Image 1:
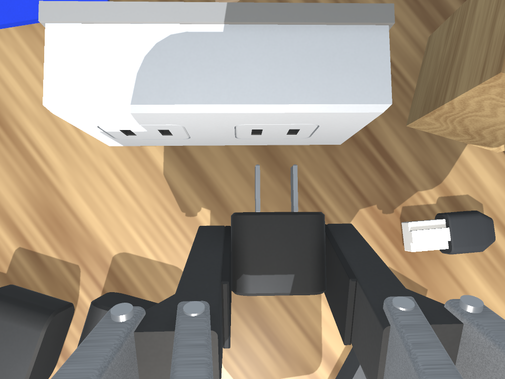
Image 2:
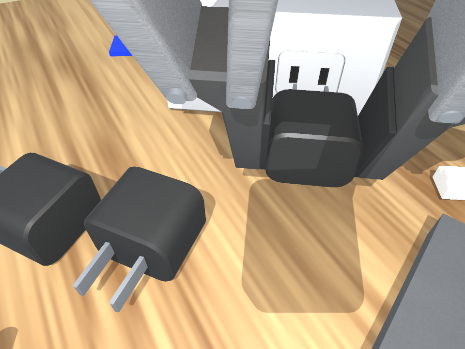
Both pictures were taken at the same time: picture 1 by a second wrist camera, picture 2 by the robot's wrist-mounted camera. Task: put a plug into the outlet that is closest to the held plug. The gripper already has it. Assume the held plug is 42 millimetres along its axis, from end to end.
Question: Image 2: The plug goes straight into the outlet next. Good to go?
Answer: Yes. It's lined up and straight, so guide it straight in.

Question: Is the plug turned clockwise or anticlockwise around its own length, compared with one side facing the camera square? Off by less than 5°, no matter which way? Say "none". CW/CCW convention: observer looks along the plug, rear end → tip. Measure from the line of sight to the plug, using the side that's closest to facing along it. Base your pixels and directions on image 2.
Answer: clockwise

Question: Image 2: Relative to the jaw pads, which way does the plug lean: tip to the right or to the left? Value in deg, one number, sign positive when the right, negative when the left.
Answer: 0
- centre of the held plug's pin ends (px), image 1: x=275, y=165
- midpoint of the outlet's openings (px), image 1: x=274, y=132
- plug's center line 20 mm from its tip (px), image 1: x=276, y=223
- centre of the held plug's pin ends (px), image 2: x=309, y=91
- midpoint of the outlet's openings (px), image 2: x=308, y=75
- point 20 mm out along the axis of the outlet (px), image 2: x=309, y=103
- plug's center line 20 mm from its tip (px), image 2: x=310, y=122
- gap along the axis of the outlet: 0.0118 m
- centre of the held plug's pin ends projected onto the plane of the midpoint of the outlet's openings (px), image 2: x=308, y=75
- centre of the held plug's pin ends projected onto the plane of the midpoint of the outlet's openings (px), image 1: x=274, y=132
